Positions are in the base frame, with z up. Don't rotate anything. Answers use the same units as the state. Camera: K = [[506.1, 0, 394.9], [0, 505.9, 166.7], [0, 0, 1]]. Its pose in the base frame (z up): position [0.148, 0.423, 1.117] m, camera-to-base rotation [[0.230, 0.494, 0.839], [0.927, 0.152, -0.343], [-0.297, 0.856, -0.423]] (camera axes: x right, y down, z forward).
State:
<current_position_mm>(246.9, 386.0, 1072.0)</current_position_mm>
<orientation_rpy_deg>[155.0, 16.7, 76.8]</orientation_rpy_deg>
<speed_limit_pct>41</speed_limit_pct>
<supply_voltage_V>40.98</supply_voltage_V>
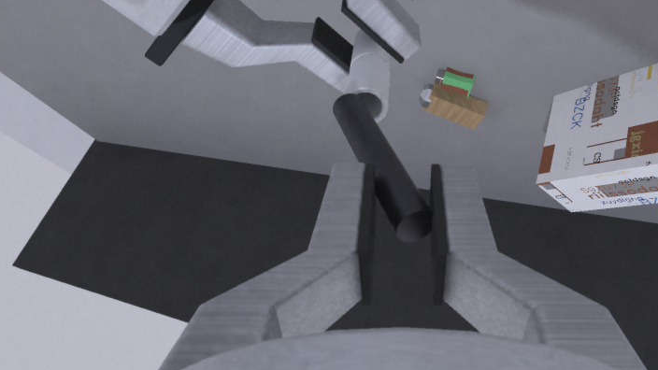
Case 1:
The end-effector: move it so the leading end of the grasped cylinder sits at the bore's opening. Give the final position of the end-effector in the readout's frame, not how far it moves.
(250.8, 389.1, 1068.6)
